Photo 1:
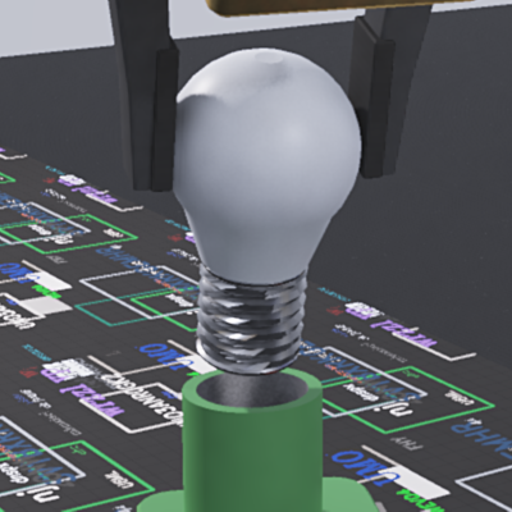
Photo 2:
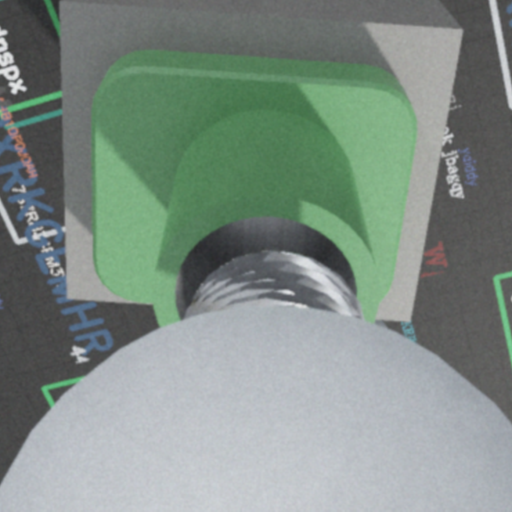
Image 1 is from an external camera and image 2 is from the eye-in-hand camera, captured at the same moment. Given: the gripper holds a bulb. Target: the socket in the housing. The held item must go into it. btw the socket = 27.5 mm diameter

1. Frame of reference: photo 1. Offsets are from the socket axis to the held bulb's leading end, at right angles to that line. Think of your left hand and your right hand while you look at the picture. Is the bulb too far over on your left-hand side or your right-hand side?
It's too far over on the left-hand side.
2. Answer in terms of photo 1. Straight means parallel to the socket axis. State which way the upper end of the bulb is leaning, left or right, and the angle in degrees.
Right, 3.9 degrees
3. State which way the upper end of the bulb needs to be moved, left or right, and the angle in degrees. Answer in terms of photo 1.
Left, 3.9 degrees
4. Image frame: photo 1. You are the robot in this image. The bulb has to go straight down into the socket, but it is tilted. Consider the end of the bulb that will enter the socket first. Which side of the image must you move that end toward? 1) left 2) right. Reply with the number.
2
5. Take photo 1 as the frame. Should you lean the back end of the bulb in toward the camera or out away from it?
away
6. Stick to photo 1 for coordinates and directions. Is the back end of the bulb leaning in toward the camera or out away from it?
toward
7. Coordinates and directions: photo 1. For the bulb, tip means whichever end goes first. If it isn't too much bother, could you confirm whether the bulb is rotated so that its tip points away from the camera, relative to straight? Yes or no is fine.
Yes
